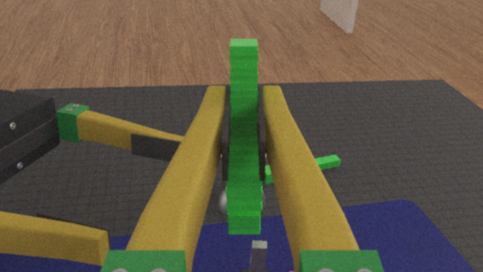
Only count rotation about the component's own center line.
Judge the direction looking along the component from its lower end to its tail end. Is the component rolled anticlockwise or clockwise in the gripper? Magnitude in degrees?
0°
